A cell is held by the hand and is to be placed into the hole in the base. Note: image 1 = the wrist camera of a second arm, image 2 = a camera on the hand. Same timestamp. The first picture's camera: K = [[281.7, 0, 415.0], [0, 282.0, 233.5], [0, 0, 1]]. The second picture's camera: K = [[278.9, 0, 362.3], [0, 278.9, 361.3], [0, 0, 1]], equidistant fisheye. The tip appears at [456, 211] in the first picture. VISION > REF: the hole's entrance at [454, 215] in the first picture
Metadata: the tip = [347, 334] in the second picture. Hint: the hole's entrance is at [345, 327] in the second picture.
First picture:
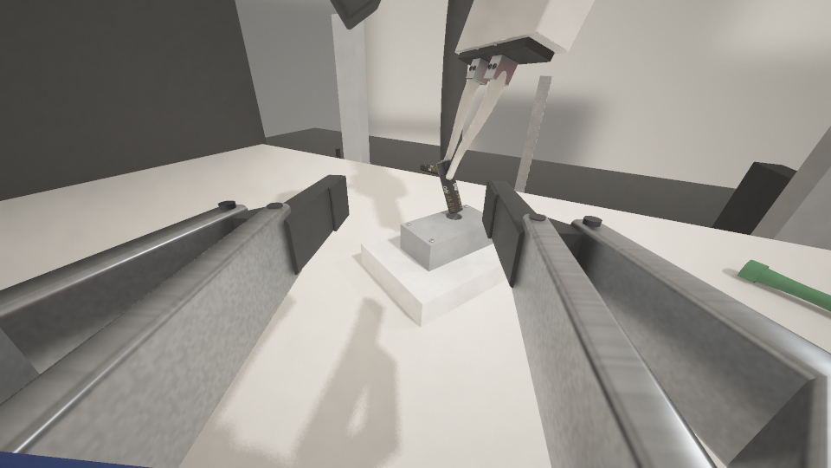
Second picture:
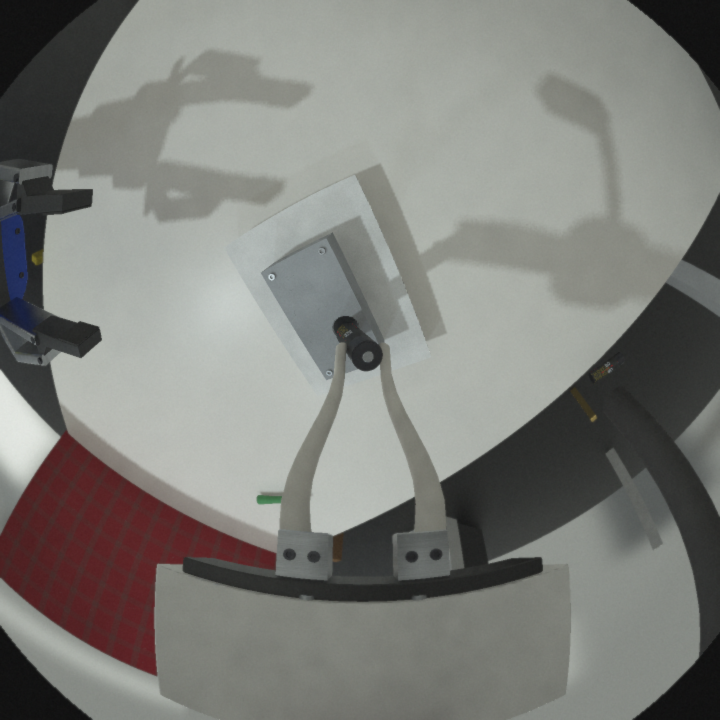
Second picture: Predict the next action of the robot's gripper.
Swing the cell's rear end 12° left and 19° to the far side, pivoting on its tip. Shift the cell 1.8 mm left and 1.8 mm to the near side. Then guide it straight in.
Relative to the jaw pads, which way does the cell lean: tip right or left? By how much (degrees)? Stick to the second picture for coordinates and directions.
left, 13°
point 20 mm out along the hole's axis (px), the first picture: [456, 197]
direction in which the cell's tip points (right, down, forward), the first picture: [0.28, 0.91, 0.30]
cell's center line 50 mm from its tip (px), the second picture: [367, 356]
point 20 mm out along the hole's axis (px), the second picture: [342, 343]
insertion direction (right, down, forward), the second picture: [0.03, -0.55, 0.83]
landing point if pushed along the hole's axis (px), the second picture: [348, 330]
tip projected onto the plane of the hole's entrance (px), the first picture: [455, 215]
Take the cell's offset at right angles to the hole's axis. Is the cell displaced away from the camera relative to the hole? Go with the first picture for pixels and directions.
Yes
